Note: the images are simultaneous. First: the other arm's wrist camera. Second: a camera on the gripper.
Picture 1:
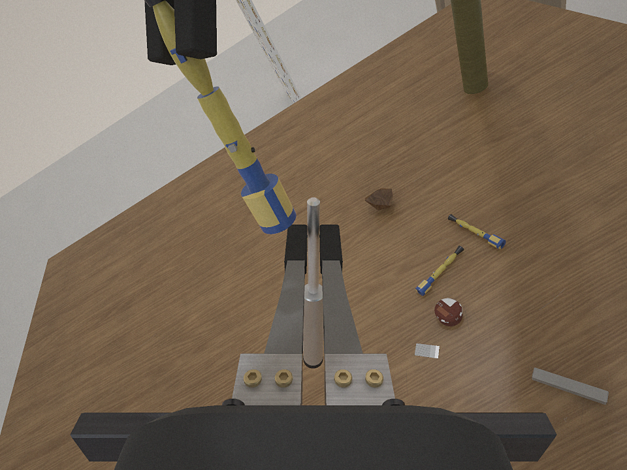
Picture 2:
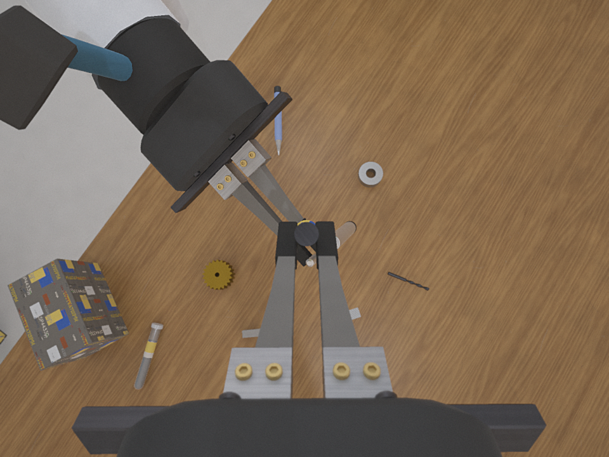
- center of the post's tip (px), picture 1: (313, 199)
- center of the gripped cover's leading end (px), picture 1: (279, 221)
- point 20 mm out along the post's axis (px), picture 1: (313, 156)
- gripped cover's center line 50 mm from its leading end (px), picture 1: (208, 94)
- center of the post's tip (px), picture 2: (309, 263)
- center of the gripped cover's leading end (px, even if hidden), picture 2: (306, 232)
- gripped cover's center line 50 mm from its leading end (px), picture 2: (306, 232)
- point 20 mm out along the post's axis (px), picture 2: (298, 272)
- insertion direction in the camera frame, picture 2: [0.31, -0.18, 0.93]
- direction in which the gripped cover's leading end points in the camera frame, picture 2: [0.01, 0.00, 1.00]
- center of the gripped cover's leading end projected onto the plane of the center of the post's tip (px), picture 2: (307, 231)
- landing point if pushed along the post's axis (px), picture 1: (279, 226)
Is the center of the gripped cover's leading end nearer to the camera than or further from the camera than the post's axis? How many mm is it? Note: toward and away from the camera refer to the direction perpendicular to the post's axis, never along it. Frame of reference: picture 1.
nearer, 15.6 mm
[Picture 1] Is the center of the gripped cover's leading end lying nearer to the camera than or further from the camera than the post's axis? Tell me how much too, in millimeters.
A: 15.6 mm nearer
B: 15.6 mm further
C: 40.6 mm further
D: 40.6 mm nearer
A
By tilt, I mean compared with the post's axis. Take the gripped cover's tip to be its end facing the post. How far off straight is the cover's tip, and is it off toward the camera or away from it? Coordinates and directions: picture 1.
5°, toward the camera
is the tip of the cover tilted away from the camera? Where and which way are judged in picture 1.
no
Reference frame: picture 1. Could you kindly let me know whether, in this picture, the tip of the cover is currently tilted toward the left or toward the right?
The tip is tilted toward the right.
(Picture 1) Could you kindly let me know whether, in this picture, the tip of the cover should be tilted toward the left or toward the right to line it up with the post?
The tip should be tilted toward the left.
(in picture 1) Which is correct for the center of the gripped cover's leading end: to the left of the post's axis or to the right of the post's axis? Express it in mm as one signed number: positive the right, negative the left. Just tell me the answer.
-13.7
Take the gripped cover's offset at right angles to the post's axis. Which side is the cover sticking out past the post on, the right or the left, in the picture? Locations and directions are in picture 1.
left
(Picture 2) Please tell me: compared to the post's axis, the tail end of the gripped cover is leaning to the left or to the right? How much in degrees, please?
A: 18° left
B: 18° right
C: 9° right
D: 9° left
B
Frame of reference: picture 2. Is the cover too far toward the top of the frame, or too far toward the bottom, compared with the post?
Too far toward the top
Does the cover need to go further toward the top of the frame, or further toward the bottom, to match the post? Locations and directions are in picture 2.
Further toward the bottom
